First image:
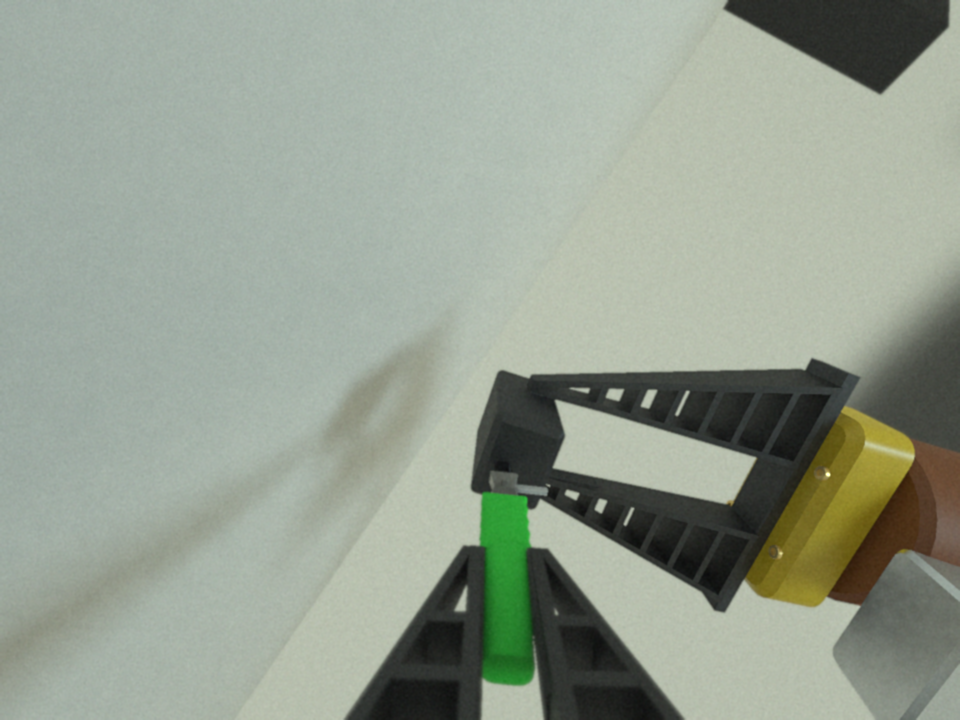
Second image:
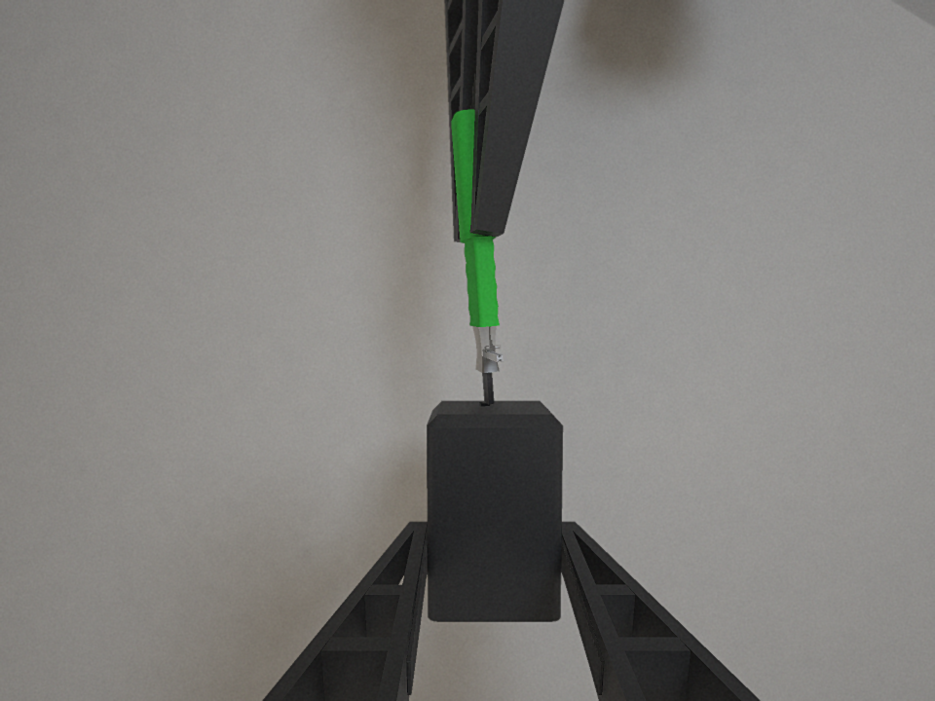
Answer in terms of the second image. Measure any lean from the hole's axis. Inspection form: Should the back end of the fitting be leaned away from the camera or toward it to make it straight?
The back end should be leaned 2° away from the camera.

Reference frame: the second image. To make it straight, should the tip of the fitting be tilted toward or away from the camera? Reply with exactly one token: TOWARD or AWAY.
TOWARD

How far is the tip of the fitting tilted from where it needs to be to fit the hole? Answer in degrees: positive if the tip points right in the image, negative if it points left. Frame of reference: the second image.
+4°

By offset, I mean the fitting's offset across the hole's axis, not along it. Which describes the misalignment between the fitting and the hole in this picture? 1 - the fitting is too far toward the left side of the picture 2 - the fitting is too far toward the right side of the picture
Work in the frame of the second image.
2

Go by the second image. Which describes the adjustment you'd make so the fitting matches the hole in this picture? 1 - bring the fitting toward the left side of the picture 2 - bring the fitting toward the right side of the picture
1

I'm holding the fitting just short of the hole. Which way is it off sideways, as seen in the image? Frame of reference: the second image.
Right.

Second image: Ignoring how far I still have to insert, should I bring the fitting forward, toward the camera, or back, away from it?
I should bring it forward.

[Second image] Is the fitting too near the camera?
No
